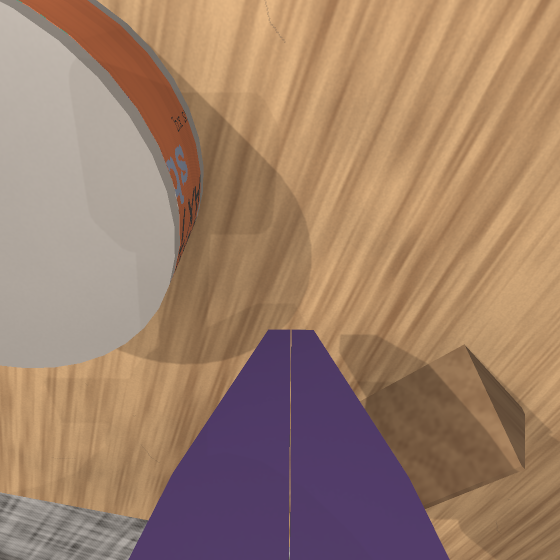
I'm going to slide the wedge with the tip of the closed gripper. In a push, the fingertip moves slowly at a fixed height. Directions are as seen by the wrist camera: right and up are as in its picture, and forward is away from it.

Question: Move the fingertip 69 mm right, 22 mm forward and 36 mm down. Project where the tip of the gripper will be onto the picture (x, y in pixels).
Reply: (504, 440)

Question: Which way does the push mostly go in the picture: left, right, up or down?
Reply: right

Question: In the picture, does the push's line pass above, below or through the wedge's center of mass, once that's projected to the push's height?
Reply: Above it

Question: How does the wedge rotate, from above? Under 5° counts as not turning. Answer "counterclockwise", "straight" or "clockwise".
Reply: clockwise
